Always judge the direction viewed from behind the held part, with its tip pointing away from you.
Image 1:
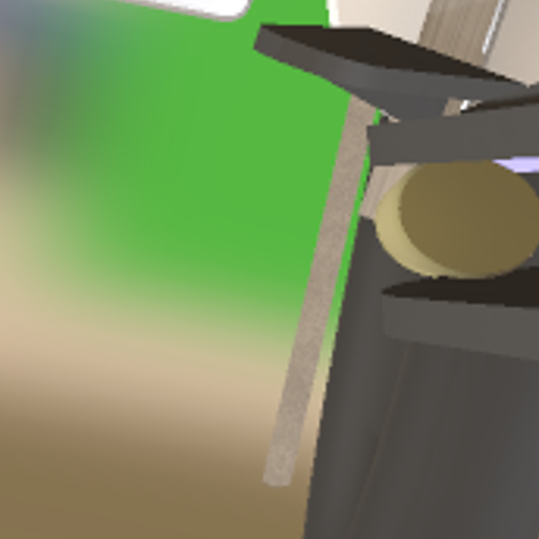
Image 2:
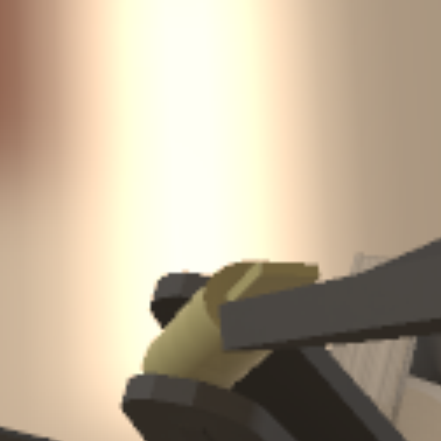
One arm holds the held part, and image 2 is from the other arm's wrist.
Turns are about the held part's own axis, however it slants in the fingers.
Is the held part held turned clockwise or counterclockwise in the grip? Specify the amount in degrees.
Clockwise, 18.2°
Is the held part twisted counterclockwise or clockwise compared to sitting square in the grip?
Clockwise
